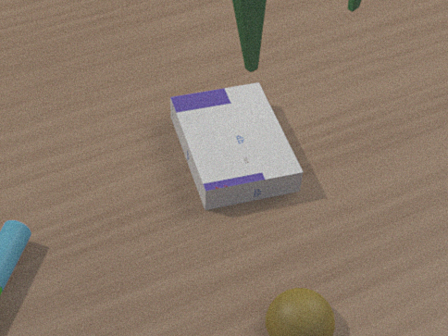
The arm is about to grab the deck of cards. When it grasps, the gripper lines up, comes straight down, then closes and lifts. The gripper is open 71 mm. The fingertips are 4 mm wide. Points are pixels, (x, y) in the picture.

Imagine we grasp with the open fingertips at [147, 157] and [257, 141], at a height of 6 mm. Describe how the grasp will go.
A finger hits the deck of cards on the way in.
